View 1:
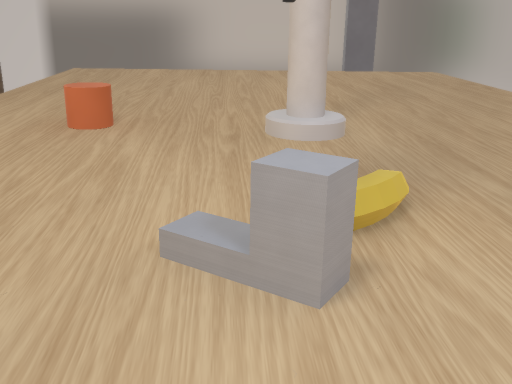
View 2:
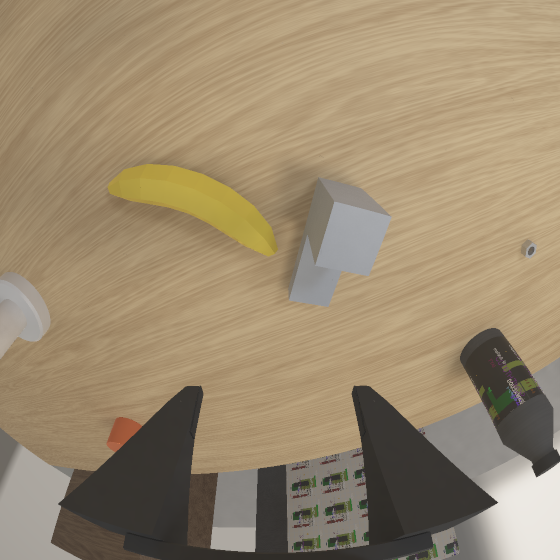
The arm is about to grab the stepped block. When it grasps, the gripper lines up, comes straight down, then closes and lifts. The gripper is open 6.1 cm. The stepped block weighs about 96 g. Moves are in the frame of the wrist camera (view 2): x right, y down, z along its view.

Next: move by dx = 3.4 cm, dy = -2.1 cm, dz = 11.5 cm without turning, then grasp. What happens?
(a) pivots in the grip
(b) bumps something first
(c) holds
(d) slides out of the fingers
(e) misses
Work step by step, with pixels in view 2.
Open fingertips: (283, 310) and (359, 309)
Their height above the table: 2.2 cm
Way in: clear.
Between the pads: nothing. They close 0.6 cm short of it.
Answer: e

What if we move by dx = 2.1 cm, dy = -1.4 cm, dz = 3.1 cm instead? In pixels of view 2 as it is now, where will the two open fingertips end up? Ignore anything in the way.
(259, 342) and (379, 339)

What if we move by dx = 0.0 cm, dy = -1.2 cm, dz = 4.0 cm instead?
(220, 340) and (335, 340)

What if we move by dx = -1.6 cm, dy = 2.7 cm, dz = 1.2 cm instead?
(181, 428) and (308, 433)

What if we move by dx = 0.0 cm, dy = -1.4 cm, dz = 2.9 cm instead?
(216, 341) and (339, 341)

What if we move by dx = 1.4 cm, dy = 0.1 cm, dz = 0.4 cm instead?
(237, 390) and (380, 386)

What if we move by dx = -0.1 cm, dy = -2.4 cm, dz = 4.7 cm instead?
(220, 317) and (331, 317)

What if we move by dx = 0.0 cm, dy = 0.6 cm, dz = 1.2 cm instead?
(210, 391) and (345, 390)
